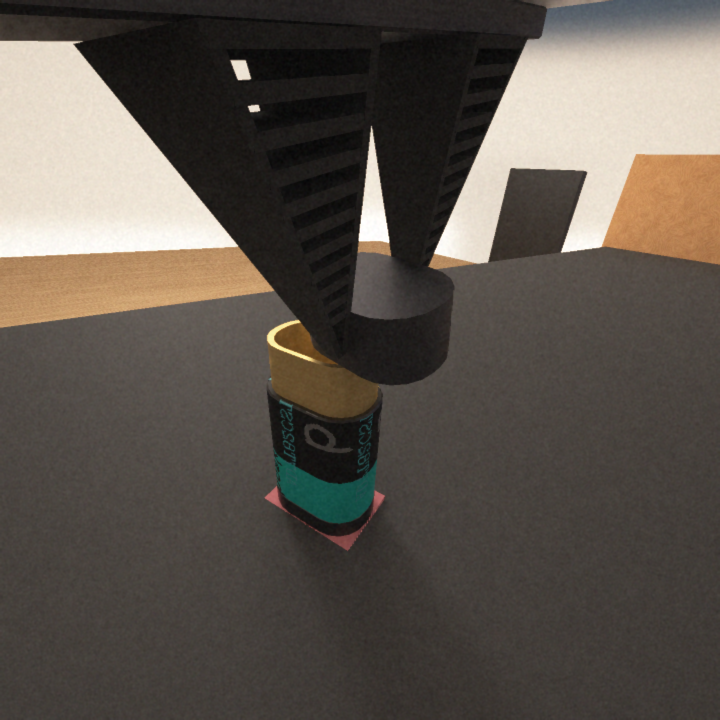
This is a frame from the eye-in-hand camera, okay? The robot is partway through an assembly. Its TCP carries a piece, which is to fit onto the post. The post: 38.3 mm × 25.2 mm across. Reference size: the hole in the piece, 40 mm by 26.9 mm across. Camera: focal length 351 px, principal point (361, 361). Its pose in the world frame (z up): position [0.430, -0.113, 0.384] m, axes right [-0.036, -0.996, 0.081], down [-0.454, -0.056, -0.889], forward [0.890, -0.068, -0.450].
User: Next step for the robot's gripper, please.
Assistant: Swing the piece's rear end 7° right and 8° to the far side, pivoting on its leading end. Turn it 13° counterclockwise, as seen from its rear end. Move the piece 16 mm left and 9 mm to the far side. Then guide it straight on.
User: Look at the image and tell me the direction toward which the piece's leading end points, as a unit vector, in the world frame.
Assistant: [0.20, -0.16, -0.97]
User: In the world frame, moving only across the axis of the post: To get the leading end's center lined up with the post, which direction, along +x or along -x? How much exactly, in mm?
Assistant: 9 mm +x
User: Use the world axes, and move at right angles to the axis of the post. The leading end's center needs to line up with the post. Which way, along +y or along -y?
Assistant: +y
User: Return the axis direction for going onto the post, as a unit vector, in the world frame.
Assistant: [0.06, -0.04, -1.00]
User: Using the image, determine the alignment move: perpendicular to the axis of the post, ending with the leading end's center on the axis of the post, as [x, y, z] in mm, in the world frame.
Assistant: [9.3, 16.2, -0.1]
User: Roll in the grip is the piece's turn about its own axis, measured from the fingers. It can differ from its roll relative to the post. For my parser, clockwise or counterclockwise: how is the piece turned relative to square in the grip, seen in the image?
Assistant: clockwise
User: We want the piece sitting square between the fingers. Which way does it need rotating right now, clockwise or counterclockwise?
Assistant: It needs rotating counterclockwise, by 6°.
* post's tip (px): (323, 340)
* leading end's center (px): (376, 341)
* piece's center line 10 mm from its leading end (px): (374, 312)
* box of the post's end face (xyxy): [267, 319, 381, 367]
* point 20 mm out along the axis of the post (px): (322, 280)
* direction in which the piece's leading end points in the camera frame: [0.08, 0.78, 0.62]
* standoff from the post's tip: 5 mm
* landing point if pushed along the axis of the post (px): (375, 356)
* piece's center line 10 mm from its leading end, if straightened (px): (378, 309)
